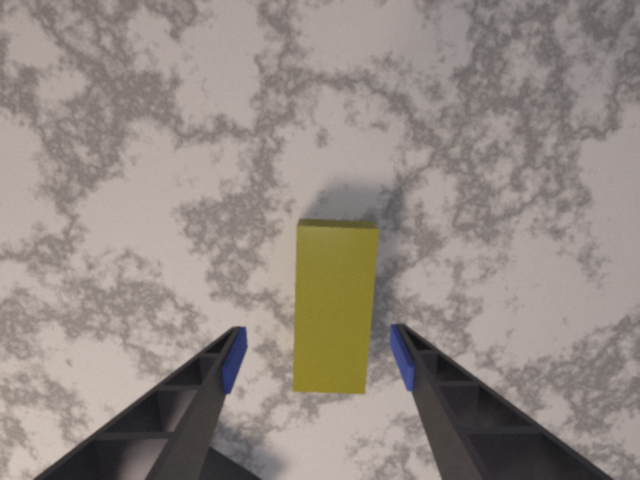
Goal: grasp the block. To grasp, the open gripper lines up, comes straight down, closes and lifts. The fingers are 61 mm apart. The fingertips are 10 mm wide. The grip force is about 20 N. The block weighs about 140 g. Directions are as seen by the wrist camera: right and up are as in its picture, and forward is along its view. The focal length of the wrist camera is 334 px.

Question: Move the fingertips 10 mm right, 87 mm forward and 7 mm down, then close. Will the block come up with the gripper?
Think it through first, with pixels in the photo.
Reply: Open fingertips: [288, 309] and [377, 308]
Their height above the table: 16 mm
Way in: clear.
The fingers overlap it by 11 mm from their tips.
Width at the pads: 50 mm
Once gripped, the pads press on it head-on.
Weight: about 140 g
Center of mass: [332, 306], 1 mm horizontally from the middle of where it's gripped
The pads can hold that.
Answer: Yes

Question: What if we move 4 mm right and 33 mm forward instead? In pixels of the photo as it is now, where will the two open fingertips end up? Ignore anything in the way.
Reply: [268, 318] and [384, 316]

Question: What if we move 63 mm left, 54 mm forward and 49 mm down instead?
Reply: [159, 393] and [263, 392]

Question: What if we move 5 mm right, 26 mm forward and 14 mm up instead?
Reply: [267, 295] and [388, 293]
